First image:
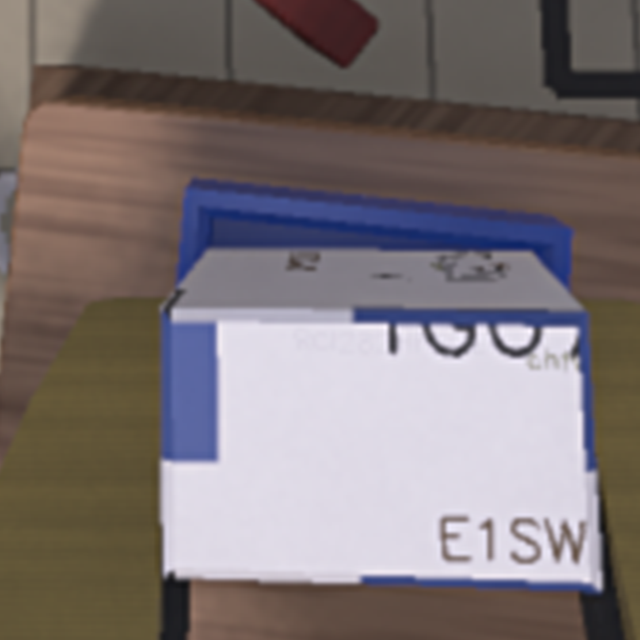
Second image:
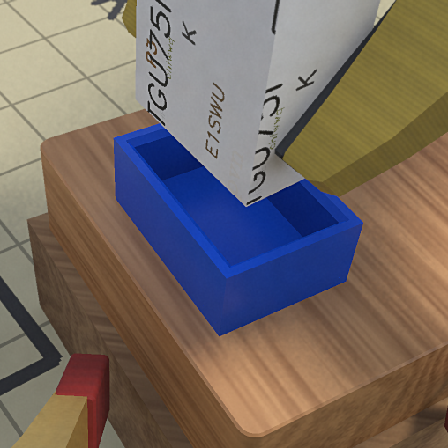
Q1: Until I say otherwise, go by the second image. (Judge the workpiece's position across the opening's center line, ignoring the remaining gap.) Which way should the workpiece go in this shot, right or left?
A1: It should go right.
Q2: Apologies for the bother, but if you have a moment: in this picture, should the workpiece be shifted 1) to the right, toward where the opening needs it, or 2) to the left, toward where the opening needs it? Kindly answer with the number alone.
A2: 1
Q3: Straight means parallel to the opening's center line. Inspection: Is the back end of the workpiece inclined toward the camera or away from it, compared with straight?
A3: The back end is inclined 2° toward the camera.
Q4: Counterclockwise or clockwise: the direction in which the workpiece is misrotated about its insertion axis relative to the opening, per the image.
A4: counterclockwise
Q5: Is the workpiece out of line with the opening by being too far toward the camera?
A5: Yes
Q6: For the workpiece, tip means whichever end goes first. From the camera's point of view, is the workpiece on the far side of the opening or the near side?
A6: The near side
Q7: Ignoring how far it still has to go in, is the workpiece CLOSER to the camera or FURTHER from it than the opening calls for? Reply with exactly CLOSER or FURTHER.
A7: CLOSER
